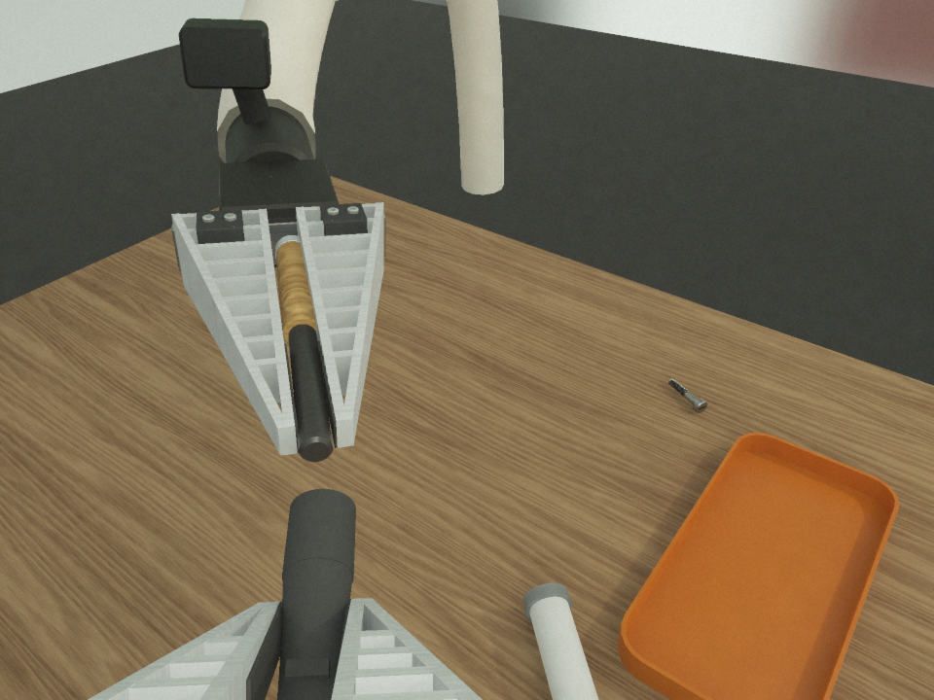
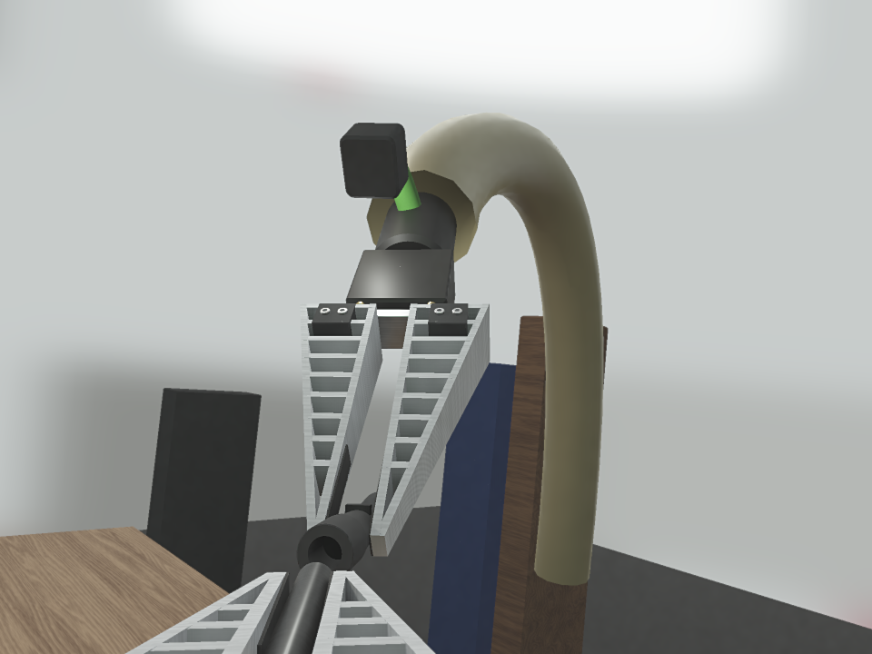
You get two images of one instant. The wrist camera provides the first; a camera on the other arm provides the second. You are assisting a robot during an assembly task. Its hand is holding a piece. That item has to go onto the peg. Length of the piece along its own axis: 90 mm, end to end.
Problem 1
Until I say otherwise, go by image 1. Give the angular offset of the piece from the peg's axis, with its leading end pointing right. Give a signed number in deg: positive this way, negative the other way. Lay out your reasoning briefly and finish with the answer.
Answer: Leading end at (323, 508)
30 mm back along its center line: (315, 616)
If it were straight, that would be at (335, 606)
The difference has a component of 21.2 px left
At about 4.58 px/mm, that's 21.2 / 4.58 = 4.6 mm
Its back end leans asin(4.6 / 30) = 9° that way, so its leading end points right
Answer: +9

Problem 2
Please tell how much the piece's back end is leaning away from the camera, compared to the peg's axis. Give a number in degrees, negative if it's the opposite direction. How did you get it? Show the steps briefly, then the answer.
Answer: If it were straight, the piece would be seen about 46° from end-on
It's seen about 52° from end-on
Its back end leans 52 - 46 = 6° away from the camera, so its leading end points toward the camera
Answer: +6
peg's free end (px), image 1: (316, 452)
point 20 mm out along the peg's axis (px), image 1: (322, 504)
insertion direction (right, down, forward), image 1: [-0.24, -0.56, 0.79]
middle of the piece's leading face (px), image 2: (324, 553)
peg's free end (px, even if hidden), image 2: (316, 579)
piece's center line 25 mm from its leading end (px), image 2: (344, 538)
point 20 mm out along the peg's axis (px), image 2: (324, 556)
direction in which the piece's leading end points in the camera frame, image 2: [-0.10, -0.13, -0.99]
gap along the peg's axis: 21.7 mm
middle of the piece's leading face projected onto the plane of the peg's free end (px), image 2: (315, 579)
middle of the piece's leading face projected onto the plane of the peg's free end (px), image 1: (316, 451)
